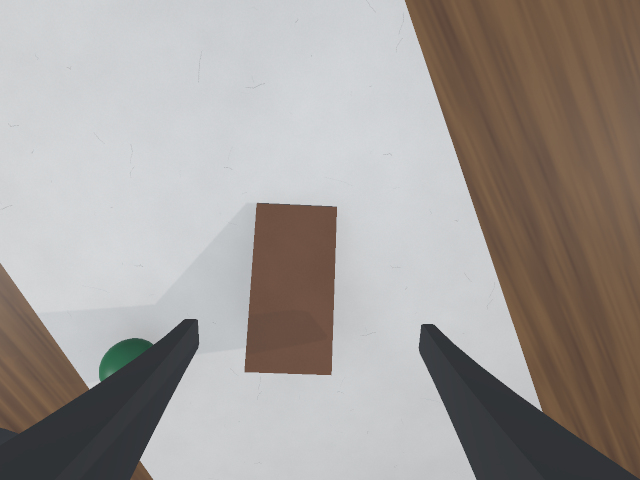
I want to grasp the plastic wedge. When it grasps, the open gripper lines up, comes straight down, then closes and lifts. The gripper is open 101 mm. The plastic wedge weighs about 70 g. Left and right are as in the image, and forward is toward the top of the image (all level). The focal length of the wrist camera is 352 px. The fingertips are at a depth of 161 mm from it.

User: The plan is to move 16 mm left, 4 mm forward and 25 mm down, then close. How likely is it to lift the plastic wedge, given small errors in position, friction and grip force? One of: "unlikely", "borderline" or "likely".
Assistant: borderline
